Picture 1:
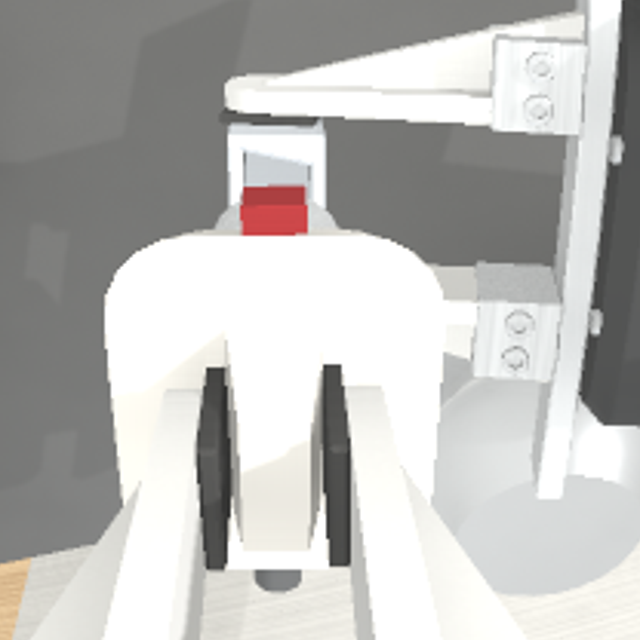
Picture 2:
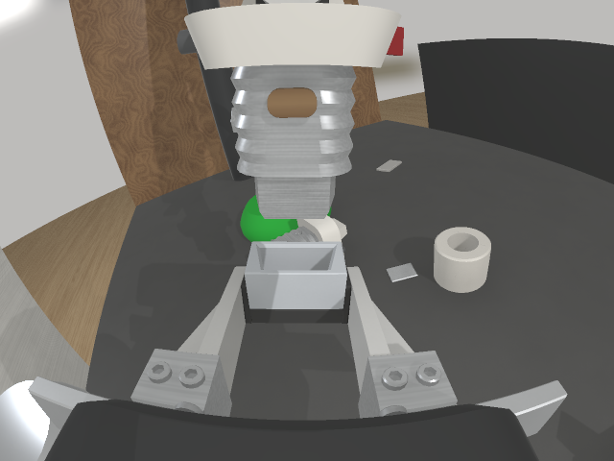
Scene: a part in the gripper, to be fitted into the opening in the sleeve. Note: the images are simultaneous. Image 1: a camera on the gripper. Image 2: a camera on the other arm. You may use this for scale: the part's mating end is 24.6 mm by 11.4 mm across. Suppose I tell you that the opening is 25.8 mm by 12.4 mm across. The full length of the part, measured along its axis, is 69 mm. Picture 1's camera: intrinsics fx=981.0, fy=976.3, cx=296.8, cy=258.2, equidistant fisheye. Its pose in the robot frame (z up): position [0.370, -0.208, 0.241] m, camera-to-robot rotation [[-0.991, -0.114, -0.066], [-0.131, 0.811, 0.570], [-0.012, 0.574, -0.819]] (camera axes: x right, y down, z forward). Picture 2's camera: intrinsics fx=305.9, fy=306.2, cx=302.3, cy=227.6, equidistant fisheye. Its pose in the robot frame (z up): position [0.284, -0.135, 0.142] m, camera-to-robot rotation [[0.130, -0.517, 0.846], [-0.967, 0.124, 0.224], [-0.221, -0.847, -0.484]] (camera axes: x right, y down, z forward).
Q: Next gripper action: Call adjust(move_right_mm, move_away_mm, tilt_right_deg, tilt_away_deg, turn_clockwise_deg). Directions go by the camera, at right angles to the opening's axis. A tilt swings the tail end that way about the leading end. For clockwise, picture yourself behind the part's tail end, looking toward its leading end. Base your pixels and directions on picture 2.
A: adjust(0.2, 0.0, 0, 0, 0)
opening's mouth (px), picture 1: (276, 218)
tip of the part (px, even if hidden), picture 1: (276, 252)
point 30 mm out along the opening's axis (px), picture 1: (276, 282)
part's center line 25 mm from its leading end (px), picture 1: (276, 315)
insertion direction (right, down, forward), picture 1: [-0.02, -0.38, 0.93]
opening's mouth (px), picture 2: (296, 256)
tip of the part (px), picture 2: (294, 210)
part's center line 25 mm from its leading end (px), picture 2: (293, 127)
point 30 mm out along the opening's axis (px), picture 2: (294, 169)
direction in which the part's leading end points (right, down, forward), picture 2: [0.00, 0.85, 0.52]
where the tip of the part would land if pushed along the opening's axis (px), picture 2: (295, 256)
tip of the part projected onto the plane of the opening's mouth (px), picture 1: (276, 219)
